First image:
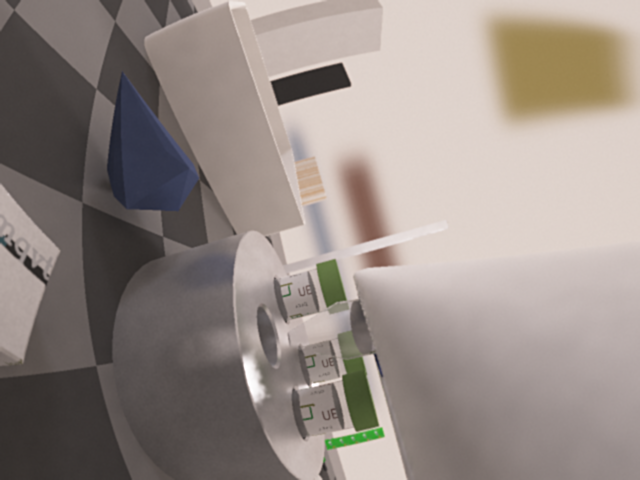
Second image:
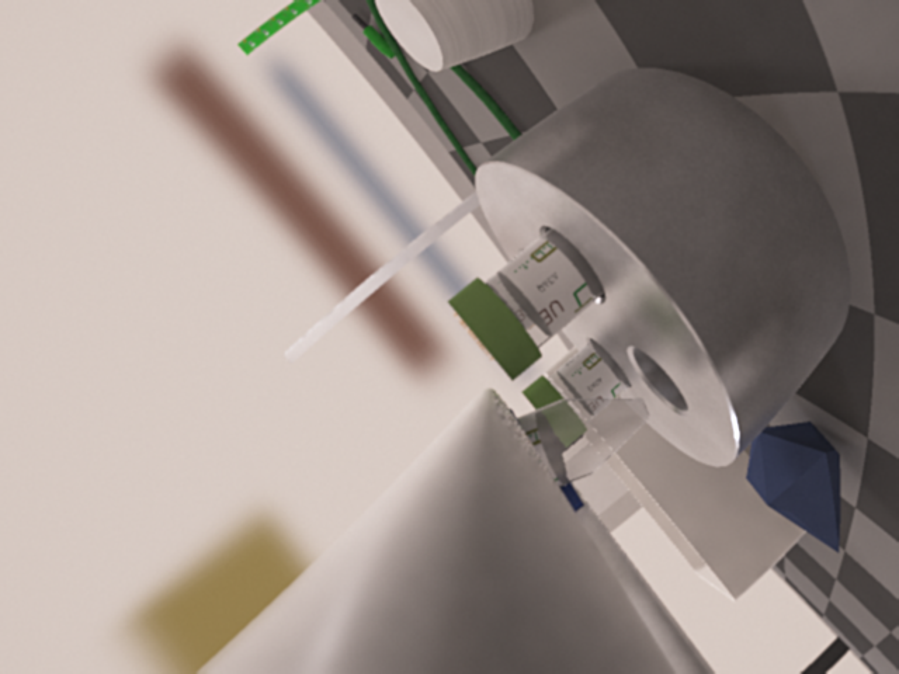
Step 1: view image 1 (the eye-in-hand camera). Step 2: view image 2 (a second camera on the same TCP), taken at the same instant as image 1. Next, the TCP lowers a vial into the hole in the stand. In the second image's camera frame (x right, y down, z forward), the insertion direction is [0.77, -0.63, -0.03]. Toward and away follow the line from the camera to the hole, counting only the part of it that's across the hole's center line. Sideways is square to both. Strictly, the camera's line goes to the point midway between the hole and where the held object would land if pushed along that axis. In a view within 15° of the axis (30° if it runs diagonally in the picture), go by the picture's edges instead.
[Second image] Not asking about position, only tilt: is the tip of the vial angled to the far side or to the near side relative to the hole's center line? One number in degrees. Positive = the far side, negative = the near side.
-10
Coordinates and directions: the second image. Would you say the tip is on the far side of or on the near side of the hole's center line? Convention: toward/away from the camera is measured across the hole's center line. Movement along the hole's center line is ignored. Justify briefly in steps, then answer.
The second image: tip at [646, 407], hole at [657, 381]
The first image: tip at [289, 339], hole at [269, 335]
Let g be the gap along the axis, d the offset away from the second image's camera, and s the offset downward in the second image
s ≈ 2.6 mm
In the second image it looks 5.5 mm out along the axis: 0.97 g + 0.25 d = 5.5
In the first image it looks 2.4 mm across the axis (down is positive): -0.76 d - 0.65 s = 2.4
Solving: g = 7.1 mm, d = -5.4 mm
Answer: Near side
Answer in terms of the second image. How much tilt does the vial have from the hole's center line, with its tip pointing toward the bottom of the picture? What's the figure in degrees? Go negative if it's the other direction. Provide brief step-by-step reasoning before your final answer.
Tip at [646, 407]
20 mm back along its center line: [561, 443]
If it were straight, that would be at [574, 469]
The difference has a component of 28.8 px toward the top of the picture
At about 4.55 px/mm, that's 28.8 / 4.55 = 6.3 mm
Its tail end leans asin(6.3 / 20) = 18° that way, so its tip points toward the bottom of the picture
Answer: 18
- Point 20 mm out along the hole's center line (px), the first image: [331, 320]
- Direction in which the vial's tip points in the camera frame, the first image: [-0.96, 0.08, -0.28]
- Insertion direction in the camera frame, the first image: [-0.96, 0.27, 0.03]
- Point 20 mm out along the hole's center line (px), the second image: [592, 439]
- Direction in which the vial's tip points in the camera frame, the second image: [0.86, -0.41, -0.30]
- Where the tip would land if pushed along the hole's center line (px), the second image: [669, 386]
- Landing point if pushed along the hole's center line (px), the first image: [266, 344]
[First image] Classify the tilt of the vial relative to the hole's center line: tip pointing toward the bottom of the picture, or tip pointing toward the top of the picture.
Up
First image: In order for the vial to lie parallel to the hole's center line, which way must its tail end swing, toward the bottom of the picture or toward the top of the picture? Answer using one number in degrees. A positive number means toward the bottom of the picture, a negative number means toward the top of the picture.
-5
